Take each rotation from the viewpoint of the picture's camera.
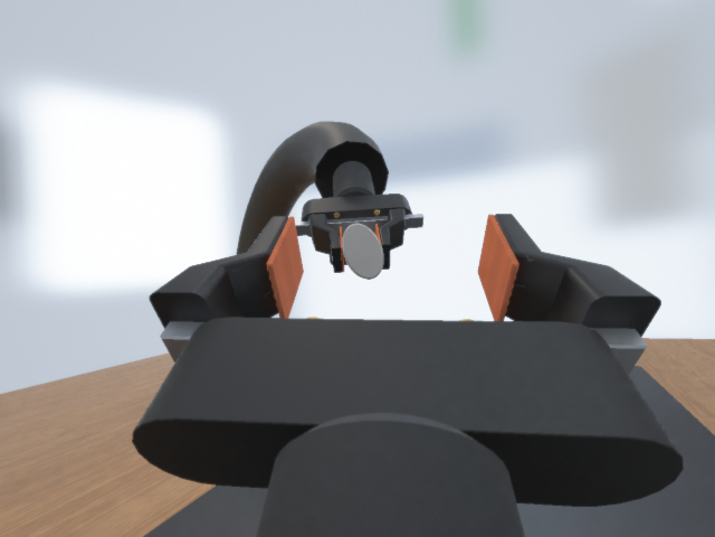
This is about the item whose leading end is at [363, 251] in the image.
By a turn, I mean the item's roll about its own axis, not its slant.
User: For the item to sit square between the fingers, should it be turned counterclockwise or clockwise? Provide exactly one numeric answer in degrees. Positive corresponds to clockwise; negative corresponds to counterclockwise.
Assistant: 17.9
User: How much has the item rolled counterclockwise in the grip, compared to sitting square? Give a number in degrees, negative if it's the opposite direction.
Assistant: 17.9
